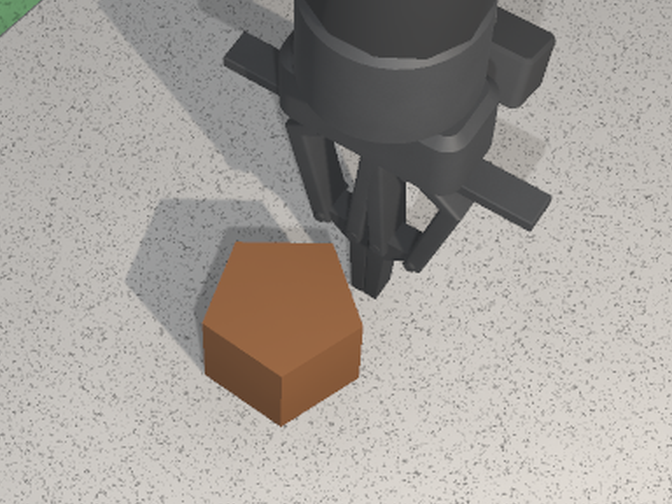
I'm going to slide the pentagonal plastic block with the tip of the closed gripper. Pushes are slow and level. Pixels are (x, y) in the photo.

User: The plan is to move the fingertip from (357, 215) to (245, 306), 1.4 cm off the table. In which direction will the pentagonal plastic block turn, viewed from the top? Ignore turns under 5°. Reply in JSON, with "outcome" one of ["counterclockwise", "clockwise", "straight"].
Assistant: {"outcome": "counterclockwise"}
